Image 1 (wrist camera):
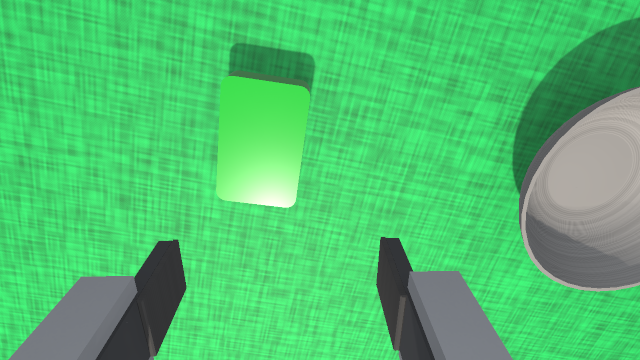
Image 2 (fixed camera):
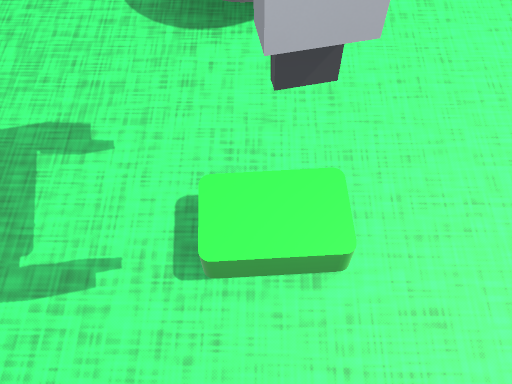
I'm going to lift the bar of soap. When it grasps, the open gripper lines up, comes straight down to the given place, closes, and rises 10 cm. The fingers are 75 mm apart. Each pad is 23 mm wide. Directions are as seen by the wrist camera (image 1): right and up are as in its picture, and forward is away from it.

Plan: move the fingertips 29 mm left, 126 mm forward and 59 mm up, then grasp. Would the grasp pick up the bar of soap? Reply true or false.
true
